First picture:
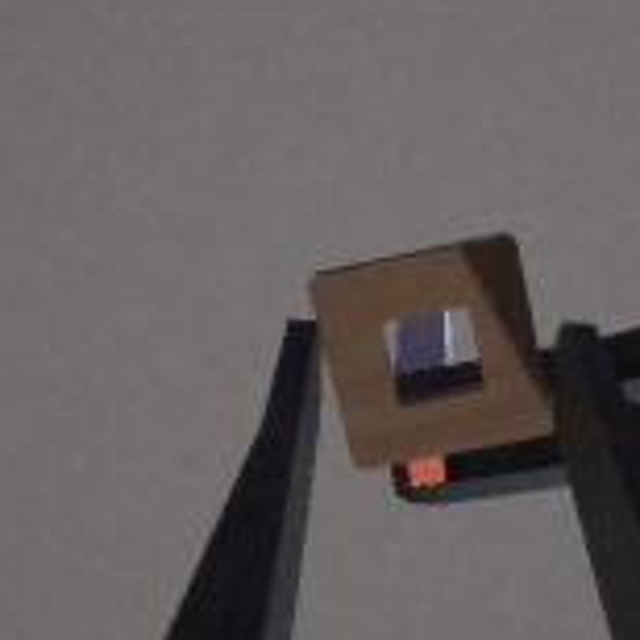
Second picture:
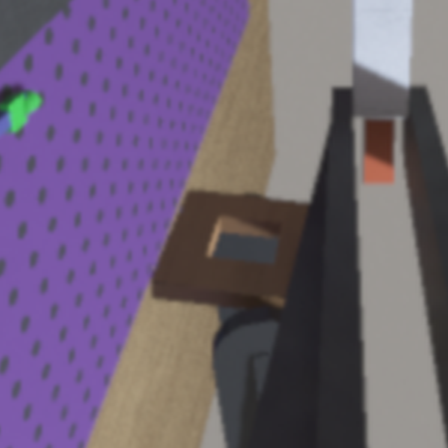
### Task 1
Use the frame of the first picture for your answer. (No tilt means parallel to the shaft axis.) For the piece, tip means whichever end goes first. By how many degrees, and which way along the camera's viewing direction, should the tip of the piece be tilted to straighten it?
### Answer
7° toward the camera
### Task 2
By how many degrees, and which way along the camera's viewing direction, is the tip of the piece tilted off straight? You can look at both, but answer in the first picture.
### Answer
7° away from the camera
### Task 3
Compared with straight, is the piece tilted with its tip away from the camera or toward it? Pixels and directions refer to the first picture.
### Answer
It's tilted with its tip away from the camera.
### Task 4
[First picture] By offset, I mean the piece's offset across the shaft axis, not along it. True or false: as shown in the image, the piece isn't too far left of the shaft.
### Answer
True
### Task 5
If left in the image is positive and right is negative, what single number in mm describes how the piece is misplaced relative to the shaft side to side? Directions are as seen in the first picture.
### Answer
-2 mm
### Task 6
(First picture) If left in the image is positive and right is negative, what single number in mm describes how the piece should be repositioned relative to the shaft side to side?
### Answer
+2 mm
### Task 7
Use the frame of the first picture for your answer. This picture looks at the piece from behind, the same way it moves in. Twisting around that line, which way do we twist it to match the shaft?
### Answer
Clockwise.
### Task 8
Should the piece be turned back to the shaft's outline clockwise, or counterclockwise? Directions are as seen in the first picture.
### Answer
clockwise
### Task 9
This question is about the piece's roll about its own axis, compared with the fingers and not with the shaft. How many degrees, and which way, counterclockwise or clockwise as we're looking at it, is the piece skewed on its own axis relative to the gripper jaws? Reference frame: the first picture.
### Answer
14 degrees counterclockwise
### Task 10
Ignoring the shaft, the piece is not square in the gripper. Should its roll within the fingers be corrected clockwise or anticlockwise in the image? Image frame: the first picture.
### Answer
Clockwise
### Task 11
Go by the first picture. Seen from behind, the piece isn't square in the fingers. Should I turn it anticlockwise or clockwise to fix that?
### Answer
clockwise
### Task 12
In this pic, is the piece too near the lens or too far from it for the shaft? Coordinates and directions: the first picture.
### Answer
Too near
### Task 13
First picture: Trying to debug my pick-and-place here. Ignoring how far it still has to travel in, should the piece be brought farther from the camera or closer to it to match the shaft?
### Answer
Farther
